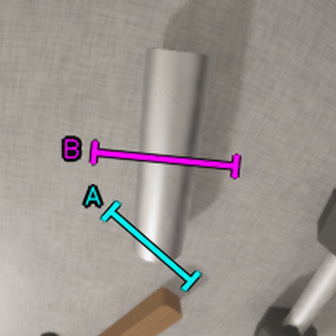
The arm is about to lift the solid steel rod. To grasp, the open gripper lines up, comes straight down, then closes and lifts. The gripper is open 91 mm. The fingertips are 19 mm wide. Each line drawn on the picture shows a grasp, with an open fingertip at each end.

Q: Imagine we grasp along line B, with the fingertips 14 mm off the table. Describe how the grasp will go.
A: It's held firmly, and lifts cleanly.
